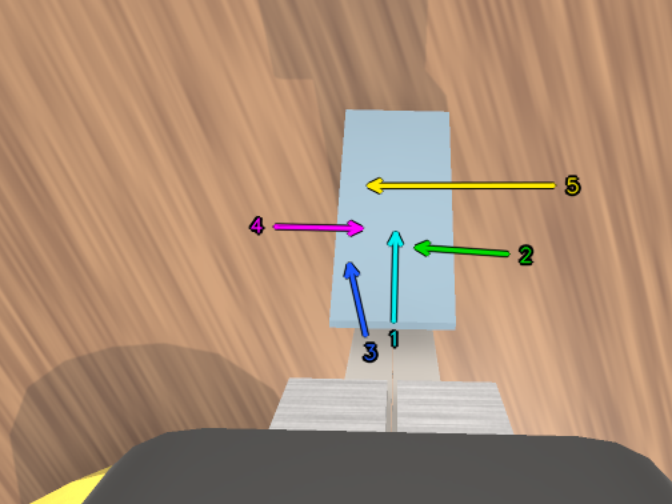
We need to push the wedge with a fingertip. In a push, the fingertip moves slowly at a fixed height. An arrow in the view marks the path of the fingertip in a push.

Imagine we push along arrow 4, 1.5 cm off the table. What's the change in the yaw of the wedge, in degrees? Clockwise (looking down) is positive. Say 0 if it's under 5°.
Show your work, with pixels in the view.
The push goes from (275, 226) to (360, 228).
In the view, it goes mostly right.
The center of mass is at (394, 227).
The push's line passes through the center of mass.
Pushing right, through the center of mass, slides it with almost no turn.
Answer: 0
